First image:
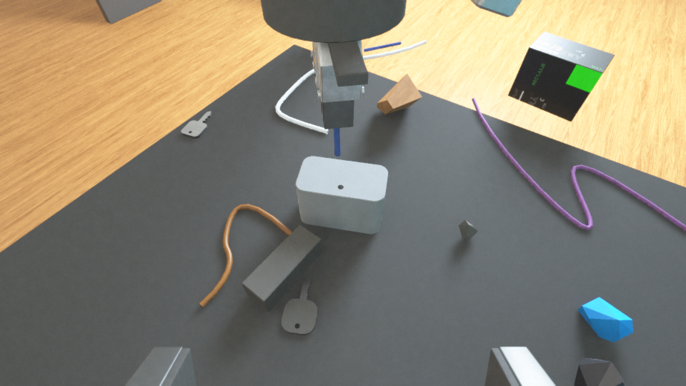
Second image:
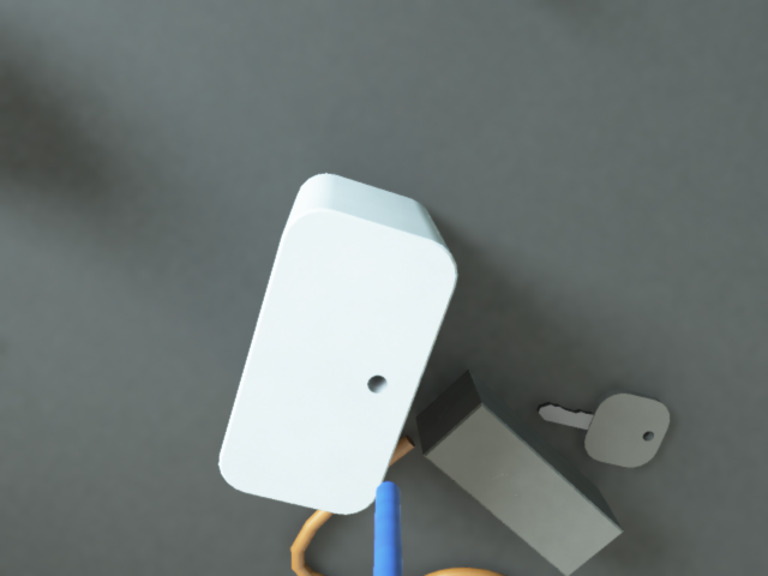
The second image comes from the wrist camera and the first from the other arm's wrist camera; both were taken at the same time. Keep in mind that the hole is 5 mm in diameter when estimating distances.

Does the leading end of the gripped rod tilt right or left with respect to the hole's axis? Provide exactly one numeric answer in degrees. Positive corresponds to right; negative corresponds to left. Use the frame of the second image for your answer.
3

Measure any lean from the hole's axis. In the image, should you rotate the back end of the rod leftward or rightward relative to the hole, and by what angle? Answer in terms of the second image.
Rightward, 3°

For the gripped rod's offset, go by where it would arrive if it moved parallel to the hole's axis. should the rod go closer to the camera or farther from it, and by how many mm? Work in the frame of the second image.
closer to the camera, 2 mm

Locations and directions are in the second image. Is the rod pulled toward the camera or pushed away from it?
pushed

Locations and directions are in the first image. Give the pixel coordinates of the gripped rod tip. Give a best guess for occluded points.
(337, 154)

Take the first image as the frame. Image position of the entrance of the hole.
(340, 187)

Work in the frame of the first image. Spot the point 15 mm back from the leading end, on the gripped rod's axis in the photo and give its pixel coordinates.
(337, 139)

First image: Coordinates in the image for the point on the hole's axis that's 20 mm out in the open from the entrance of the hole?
(340, 171)

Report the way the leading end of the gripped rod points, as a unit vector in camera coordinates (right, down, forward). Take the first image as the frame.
[0.02, 0.67, 0.74]

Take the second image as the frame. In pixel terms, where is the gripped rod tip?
(387, 492)

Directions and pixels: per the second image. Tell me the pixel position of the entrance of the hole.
(377, 384)

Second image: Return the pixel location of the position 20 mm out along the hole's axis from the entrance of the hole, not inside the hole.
(381, 425)

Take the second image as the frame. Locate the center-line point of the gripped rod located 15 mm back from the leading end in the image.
(388, 547)

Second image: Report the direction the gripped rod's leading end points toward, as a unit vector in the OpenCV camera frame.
[-0.01, -0.33, 0.94]

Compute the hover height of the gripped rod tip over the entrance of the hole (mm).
40 mm

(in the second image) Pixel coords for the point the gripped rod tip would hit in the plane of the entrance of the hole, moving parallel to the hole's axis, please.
(378, 393)

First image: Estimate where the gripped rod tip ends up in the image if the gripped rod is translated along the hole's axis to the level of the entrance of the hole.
(337, 187)

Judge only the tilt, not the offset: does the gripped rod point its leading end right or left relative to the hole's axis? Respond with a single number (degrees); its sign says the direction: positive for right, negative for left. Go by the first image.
1

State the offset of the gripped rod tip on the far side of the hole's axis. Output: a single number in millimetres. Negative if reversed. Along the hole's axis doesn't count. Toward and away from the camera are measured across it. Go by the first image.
0

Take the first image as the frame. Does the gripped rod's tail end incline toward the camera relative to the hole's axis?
no

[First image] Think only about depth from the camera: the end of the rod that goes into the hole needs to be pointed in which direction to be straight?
Away from the camera
